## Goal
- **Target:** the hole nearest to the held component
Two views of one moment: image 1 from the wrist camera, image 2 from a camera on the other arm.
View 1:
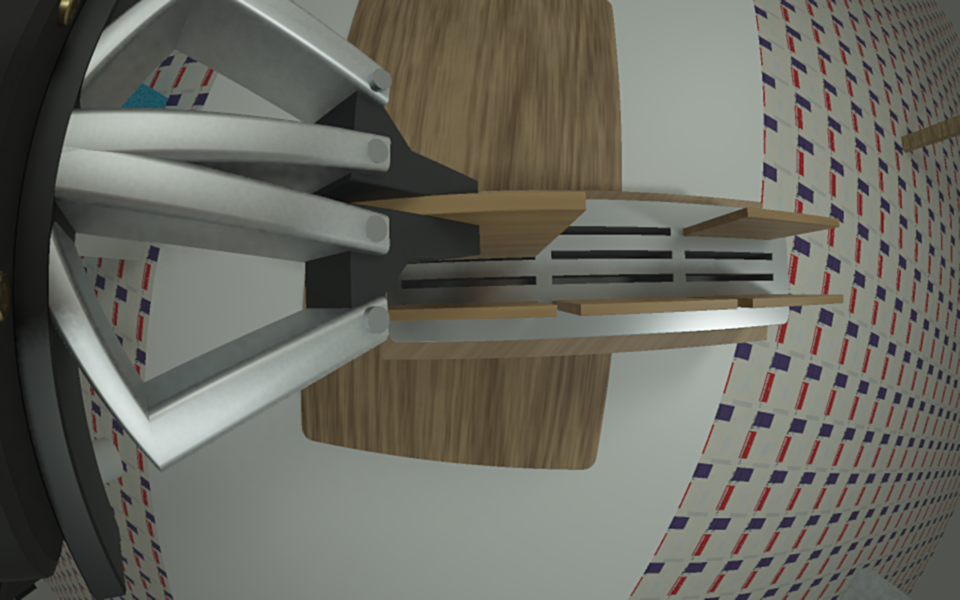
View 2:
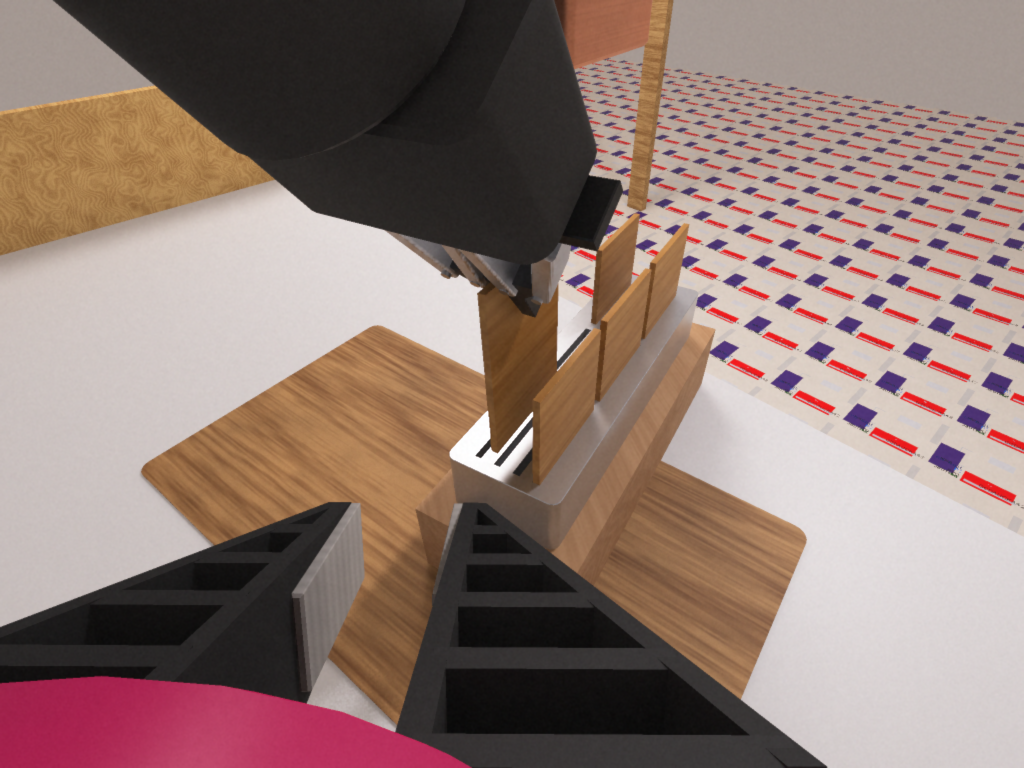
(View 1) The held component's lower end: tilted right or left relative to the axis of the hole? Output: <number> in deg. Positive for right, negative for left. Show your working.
Lower end at (463, 254)
50 mm back along its center line: (450, 237)
If it were straight, that would be at (451, 238)
The difference has a component of 0.5 px left
At about 3.19 px/mm, that's 0.5 / 3.19 = 0.2 mm
Its top leans asin(0.2 / 50) = 0° that way
Final answer: 0

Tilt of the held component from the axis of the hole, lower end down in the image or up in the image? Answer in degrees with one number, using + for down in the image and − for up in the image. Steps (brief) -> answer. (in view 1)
Lower end at (463, 254)
50 mm back along its center line: (450, 237)
If it were straight, that would be at (451, 238)
The difference has a component of 1.2 px up in the image
At about 3.16 px/mm, that's 1.2 / 3.16 = 0.4 mm
Its top leans asin(0.4 / 50) = 0° that way
Final answer: 0

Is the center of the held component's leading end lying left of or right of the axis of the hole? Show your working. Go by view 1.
Lower end at (463, 254), hole at (467, 257)
Gap along the axis ≈ 11.1 mm
Pushed straight in, it lands at (464, 257)
Its miss has a component of 2.6 px left
Scale that way ≈ 2.11 px/mm
Offset = 2.6 / 2.11 = 1.2 mm
Final answer: left

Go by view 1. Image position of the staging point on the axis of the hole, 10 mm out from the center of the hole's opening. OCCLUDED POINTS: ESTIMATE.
(466, 255)

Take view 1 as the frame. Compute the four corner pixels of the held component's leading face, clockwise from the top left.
(393, 254), (535, 248), (535, 256), (393, 262)

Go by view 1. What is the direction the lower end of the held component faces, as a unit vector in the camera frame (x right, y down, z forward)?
[0.03, -0.01, 1.00]

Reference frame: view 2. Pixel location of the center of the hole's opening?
(527, 427)

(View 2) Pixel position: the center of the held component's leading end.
(526, 414)

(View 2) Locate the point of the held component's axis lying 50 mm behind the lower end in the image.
(524, 340)

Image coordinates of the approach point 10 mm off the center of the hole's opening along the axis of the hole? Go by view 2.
(527, 414)

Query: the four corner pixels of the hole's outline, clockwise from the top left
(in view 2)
(551, 393), (557, 396), (499, 467), (493, 464)

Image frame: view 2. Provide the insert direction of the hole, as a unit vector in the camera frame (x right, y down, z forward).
[0.03, 0.76, 0.65]

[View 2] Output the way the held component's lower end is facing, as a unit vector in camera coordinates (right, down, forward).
[0.04, 0.76, 0.65]

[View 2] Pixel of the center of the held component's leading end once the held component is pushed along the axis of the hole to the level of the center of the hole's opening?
(526, 429)
